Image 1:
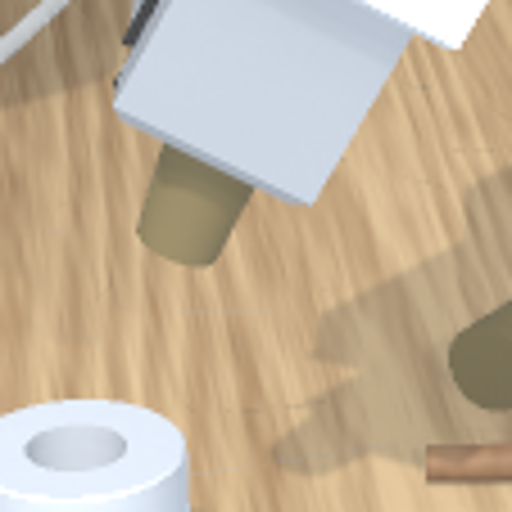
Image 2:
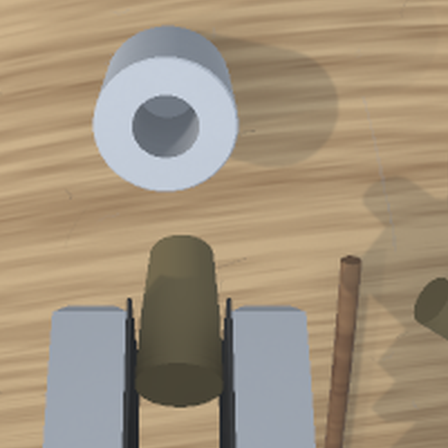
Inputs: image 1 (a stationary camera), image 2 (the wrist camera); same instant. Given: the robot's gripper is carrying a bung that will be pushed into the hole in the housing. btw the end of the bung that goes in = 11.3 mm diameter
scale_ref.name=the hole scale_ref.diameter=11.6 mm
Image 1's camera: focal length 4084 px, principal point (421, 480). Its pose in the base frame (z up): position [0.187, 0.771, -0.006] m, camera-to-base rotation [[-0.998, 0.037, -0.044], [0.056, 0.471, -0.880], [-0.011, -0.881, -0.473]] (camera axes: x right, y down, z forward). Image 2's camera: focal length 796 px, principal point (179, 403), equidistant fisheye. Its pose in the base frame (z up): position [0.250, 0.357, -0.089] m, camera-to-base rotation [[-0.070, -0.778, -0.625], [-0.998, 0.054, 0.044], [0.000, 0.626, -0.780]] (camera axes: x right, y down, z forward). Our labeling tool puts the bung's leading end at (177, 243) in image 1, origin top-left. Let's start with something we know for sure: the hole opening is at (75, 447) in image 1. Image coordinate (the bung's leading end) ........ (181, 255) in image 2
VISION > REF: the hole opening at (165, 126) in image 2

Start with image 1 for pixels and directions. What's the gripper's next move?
Swing the bung's rear end 22.2 degrees to the left and 3.5 degrees away from the viewer, pivoting on its tip. Shift the bung 12.4 mm to the left and 1.5 mm toward the viewer. Then push it straight in.
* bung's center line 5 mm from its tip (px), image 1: (192, 205)
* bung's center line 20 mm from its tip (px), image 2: (179, 368)
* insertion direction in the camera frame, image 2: [0.00, -0.63, 0.78]
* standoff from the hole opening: 24.3 mm
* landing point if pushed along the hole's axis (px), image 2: (181, 191)
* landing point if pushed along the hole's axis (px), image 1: (185, 436)
